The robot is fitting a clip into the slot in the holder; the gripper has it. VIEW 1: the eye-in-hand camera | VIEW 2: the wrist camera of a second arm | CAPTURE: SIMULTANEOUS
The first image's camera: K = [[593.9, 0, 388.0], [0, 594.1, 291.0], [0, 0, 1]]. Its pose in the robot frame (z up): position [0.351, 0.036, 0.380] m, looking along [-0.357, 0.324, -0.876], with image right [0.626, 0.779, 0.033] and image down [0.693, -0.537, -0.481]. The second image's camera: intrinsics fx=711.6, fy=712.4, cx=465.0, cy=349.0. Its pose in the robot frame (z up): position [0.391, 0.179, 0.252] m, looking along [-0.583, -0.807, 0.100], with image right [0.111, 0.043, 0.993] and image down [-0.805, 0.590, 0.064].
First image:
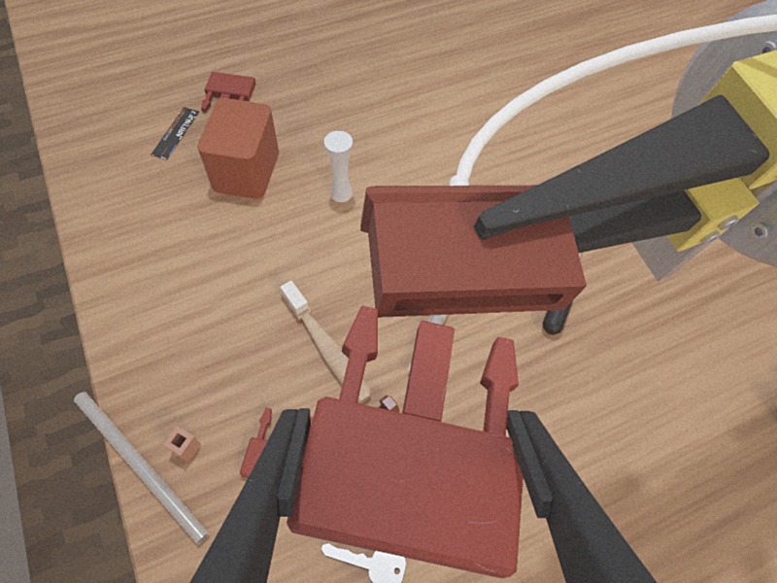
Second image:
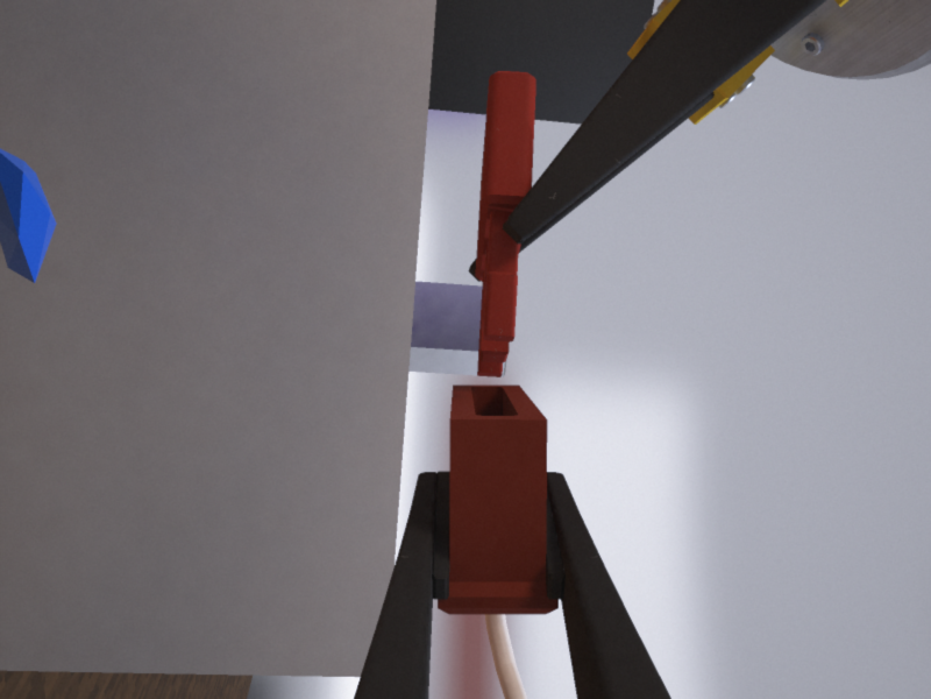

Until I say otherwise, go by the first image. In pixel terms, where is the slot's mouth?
(479, 302)

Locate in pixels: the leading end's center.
(435, 327)

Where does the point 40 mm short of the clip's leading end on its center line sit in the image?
(403, 529)

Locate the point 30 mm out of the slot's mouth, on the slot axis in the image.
(504, 442)

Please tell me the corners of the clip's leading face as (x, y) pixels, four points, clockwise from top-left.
(361, 305), (514, 340), (507, 349), (359, 315)

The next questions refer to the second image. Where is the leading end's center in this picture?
(493, 358)

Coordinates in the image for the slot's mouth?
(491, 398)

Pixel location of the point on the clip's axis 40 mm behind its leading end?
(504, 151)

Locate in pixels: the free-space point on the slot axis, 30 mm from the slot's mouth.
(492, 210)

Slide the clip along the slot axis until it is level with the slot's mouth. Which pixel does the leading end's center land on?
(493, 391)

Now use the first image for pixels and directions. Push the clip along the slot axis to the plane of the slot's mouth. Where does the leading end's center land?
(432, 302)

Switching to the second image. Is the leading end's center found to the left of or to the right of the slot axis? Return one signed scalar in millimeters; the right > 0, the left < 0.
0

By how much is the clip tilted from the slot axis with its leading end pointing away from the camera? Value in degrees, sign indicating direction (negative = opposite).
-16.7

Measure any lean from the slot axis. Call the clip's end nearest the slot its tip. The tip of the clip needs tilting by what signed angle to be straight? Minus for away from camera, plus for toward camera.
-16.7°

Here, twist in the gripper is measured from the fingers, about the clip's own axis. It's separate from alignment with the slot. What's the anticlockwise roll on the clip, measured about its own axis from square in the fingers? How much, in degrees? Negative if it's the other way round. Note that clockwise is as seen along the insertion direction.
-6.8

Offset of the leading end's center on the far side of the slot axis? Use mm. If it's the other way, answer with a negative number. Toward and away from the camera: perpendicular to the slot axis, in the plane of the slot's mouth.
+11

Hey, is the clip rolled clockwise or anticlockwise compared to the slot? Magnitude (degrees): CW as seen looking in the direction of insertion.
clockwise, 0.1°

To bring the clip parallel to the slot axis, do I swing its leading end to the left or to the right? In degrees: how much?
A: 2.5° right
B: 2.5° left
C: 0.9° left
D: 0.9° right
A
